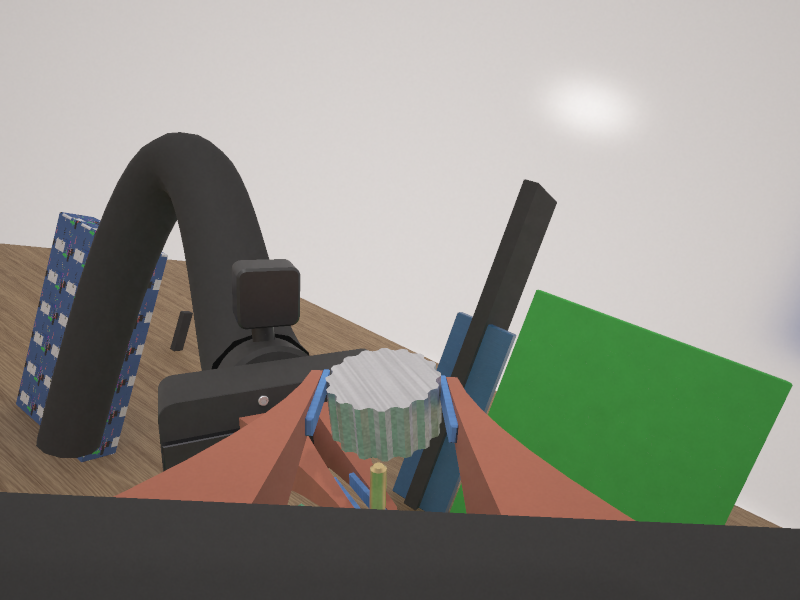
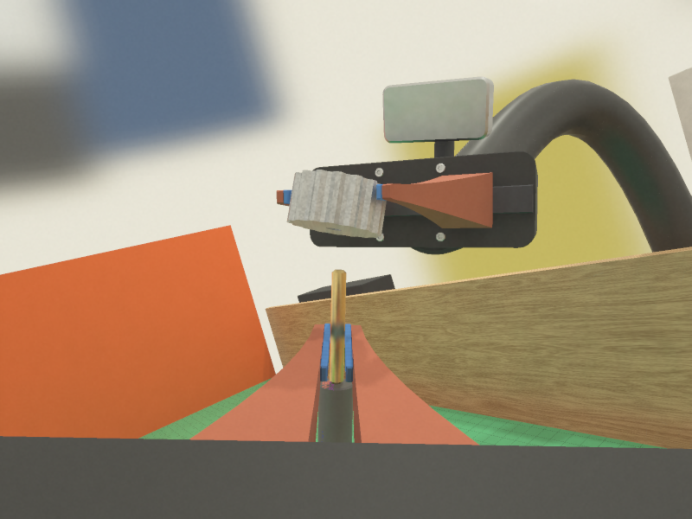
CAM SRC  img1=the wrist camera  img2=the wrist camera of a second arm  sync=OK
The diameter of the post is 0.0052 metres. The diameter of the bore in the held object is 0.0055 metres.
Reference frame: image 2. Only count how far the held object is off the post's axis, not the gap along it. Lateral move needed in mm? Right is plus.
2.2 mm

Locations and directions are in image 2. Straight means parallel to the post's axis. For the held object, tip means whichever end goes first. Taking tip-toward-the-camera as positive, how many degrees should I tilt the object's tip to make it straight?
-5 degrees

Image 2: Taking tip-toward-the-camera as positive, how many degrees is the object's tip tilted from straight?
5 degrees

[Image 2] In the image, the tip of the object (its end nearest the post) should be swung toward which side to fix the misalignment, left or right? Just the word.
right
